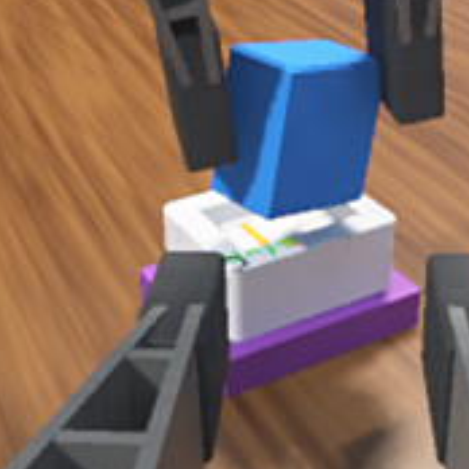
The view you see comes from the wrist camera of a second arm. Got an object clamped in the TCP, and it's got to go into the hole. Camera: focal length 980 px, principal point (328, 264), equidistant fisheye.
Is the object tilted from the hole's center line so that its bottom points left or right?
left
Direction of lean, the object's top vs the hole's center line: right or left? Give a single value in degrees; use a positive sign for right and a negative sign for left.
8
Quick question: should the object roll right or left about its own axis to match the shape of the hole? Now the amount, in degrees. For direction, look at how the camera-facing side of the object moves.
11° left
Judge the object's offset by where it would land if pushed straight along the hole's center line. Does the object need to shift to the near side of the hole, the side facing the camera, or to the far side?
far
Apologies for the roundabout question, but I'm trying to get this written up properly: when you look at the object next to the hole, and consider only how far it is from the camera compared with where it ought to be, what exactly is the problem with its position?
It's too close to the camera
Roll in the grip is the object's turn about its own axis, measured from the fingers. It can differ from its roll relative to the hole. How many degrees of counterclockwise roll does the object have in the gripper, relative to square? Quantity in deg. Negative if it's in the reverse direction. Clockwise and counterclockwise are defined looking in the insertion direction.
31
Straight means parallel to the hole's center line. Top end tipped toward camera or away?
away
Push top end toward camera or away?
toward
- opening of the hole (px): (278, 211)
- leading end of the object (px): (286, 197)
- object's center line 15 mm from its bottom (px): (299, 120)
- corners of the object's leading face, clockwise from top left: (216, 193), (303, 176), (355, 202), (267, 222)
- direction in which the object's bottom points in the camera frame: [-0.17, 0.90, 0.41]
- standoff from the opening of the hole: 6 mm
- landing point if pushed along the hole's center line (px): (286, 226)
